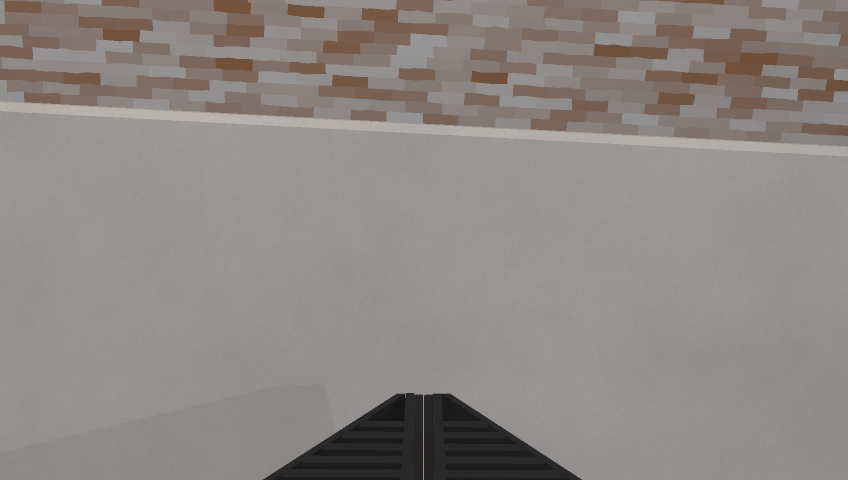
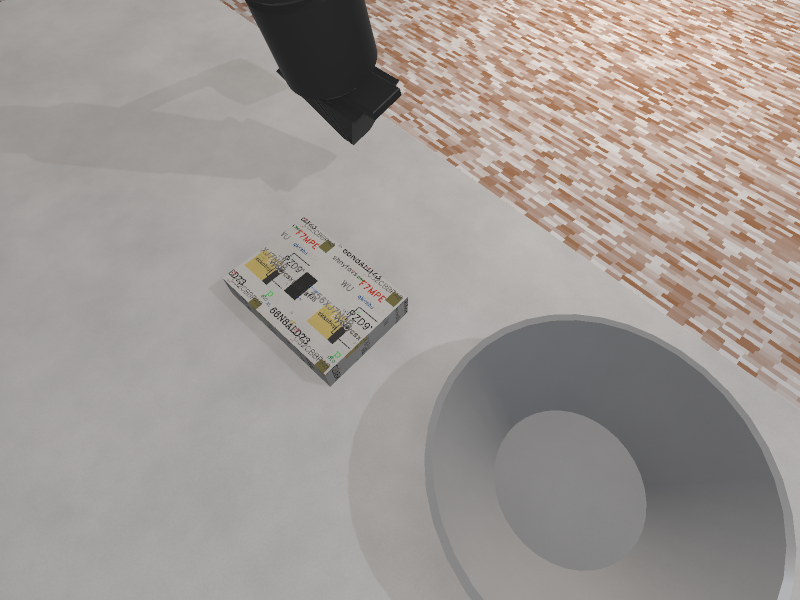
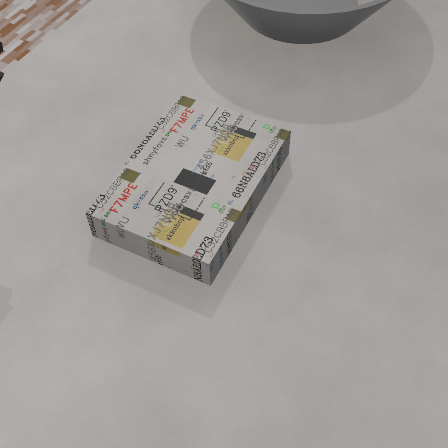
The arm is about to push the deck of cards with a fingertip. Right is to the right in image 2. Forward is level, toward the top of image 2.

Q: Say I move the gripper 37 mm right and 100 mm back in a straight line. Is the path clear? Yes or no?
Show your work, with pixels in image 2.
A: Path of the gripper's tip: (357, 134) to (409, 244)
Height above the table: 32 mm to 32 mm
Nothing is in the way.
Answer: Yes
